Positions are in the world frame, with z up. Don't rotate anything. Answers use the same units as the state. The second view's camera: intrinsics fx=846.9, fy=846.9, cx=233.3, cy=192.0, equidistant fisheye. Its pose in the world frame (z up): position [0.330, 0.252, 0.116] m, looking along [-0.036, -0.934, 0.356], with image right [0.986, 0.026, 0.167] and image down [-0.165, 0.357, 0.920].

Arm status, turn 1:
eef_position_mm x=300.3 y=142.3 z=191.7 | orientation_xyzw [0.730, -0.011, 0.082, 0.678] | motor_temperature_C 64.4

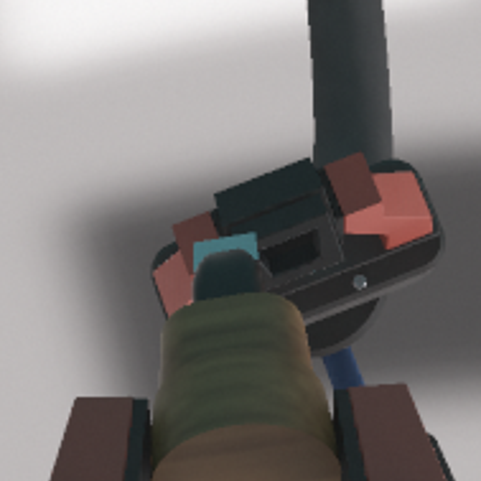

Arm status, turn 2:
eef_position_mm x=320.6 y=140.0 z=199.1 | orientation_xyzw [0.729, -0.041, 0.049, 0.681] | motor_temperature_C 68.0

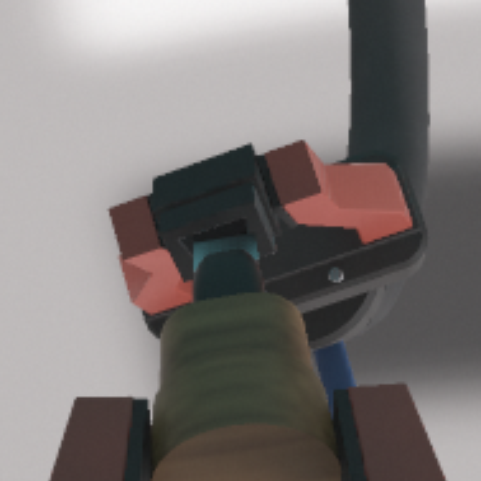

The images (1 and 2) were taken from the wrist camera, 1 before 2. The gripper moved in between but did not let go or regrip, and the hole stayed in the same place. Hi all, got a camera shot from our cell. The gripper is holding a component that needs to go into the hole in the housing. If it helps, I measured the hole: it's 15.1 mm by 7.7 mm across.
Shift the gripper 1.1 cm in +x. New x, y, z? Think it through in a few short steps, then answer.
Now at x=320.6 y=140.0 z=199.1
Move by x=11.0 y=0.0 z=0.0
x: 320.6 + 11.0 = 331.6
y: 140.0 + 0.0 = 140.0
z: 199.1 + 0.0 = 199.1
So: x=331.6 y=140.0 z=199.1
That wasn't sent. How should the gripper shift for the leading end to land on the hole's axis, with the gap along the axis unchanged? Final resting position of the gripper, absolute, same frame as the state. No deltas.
x=319.0 y=140.0 z=199.4
